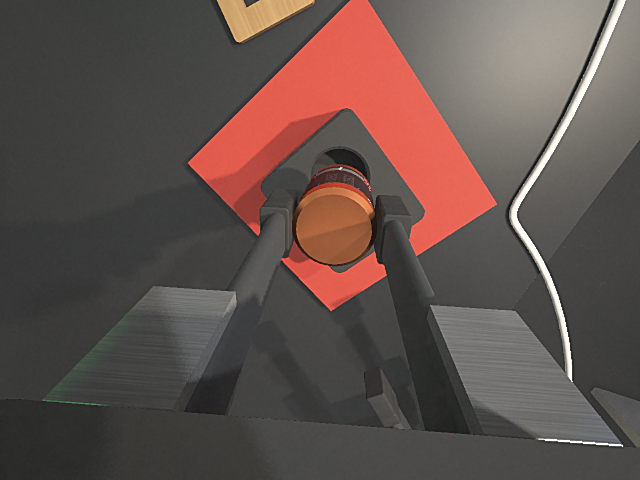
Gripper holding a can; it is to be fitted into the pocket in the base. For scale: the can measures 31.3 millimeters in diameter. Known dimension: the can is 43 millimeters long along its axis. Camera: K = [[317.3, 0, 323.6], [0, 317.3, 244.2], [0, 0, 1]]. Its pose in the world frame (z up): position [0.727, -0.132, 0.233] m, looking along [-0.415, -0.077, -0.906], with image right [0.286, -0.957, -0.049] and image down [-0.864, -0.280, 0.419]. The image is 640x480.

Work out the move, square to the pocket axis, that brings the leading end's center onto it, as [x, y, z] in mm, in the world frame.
[1.0, 0.4, 0.0]
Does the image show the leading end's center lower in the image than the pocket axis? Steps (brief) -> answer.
Leading end at (338, 196), pocket at (338, 178)
Gap along the axis ≈ 31.8 mm
Pushed straight in, it lands at (339, 180)
Its miss has a component of 2.0 px toward the bottom of the picture
Scale that way ≈ 1.74 px/mm
Offset = 2.0 / 1.74 = 1.1 mm
Final answer: yes
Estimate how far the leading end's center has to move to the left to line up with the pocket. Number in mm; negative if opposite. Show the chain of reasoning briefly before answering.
Leading end at (338, 196), pocket at (338, 178)
Gap along the axis ≈ 31.8 mm
Pushed straight in, it lands at (339, 180)
Its miss has a component of 0.2 px to the right
Scale that way ≈ 1.75 px/mm
Offset = 0.2 / 1.75 = 0.1 mm
Final answer: 0.1
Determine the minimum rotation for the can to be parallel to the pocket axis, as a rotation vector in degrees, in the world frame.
[2, 1, 0]
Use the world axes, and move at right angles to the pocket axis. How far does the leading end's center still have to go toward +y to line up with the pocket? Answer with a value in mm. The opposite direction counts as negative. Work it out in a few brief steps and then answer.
Move to the right ≈ -0.1 mm, along [0.29, -0.96, 0.00]
Move toward the bottom of the picture ≈ -1.1 mm, along [-0.96, -0.29, 0.00]
y: -0.1 × -0.96 + -1.1 × -0.29 = 0.4 mm
Final answer: 0.4
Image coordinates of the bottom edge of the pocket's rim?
(338, 206)
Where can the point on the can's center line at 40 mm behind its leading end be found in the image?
(334, 228)
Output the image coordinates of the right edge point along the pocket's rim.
(367, 179)
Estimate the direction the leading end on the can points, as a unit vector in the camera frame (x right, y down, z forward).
[0.08, -0.43, 0.90]
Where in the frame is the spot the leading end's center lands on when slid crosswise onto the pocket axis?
(338, 194)
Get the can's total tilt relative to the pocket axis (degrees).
2 degrees
